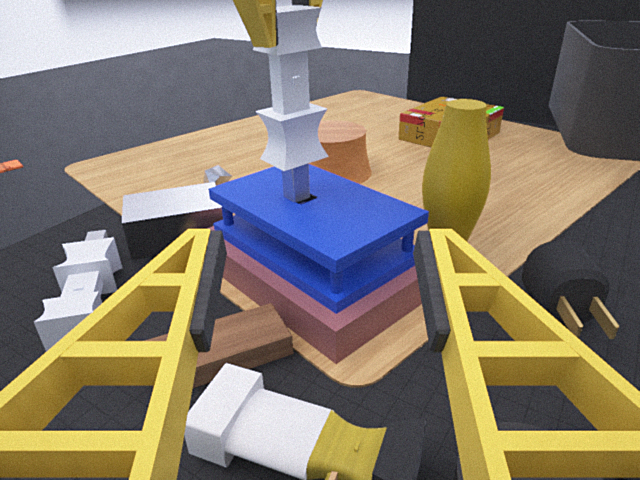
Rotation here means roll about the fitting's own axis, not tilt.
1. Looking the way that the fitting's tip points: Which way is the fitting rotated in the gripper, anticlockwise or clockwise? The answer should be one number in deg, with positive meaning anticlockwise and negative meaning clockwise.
-26
